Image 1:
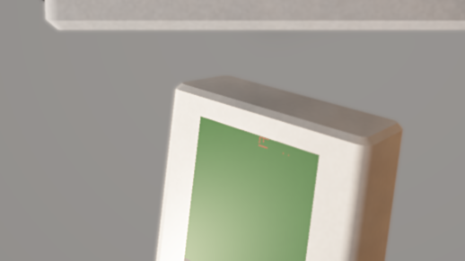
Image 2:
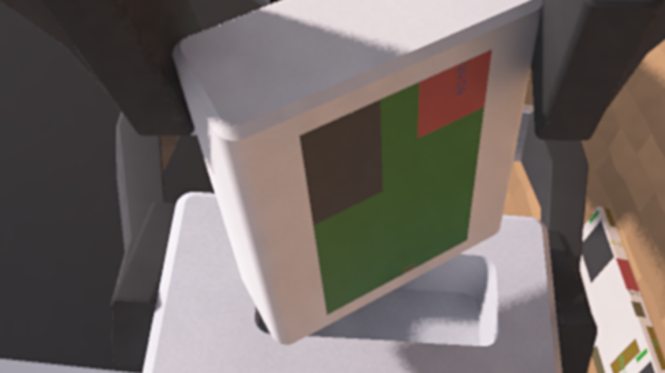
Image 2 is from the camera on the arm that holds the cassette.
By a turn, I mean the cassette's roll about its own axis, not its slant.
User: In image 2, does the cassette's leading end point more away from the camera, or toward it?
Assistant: away
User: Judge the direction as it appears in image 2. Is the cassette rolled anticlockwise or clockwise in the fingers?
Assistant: anticlockwise
